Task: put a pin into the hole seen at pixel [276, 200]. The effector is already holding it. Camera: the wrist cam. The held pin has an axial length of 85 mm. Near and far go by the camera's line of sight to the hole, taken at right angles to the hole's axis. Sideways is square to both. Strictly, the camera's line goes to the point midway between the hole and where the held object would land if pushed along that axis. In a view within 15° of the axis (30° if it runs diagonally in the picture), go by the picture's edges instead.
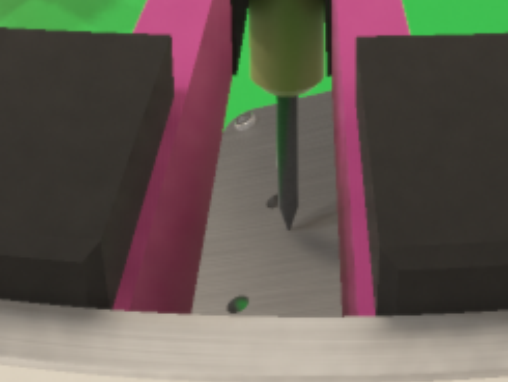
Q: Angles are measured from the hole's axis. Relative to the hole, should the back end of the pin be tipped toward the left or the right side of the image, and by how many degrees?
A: Toward the left side, 25 degrees
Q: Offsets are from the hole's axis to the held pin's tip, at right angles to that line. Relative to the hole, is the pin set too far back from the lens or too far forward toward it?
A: Too far forward toward the lens, 11 mm.
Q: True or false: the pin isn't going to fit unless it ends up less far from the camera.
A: False
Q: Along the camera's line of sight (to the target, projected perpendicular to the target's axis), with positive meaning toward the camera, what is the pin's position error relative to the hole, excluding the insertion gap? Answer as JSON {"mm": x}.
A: {"mm": 11}
